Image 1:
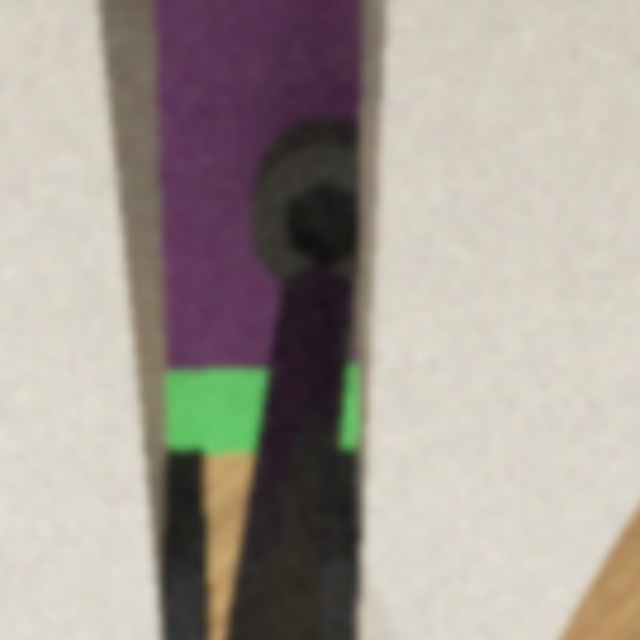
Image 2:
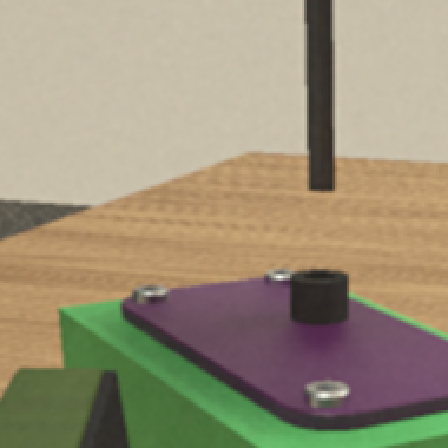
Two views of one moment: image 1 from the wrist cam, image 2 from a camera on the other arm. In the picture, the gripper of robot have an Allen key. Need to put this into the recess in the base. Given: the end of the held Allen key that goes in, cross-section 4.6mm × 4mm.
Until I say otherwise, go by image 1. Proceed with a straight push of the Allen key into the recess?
No. Roll the Allen key 3° counterclockwise, as seen from its tail end. Then guide it straight in.
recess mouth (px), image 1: (326, 224)
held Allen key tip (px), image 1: (318, 300)
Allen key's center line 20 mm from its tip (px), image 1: (303, 417)
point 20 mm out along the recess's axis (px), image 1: (322, 333)
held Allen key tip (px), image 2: (321, 190)
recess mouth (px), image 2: (319, 275)
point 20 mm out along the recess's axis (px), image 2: (318, 141)
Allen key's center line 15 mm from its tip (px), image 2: (320, 85)
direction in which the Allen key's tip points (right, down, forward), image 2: [-0.01, 0.91, 0.40]
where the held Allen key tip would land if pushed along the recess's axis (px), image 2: (322, 275)
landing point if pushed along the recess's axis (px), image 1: (321, 231)
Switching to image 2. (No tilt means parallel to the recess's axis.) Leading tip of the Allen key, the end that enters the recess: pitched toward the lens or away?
Away
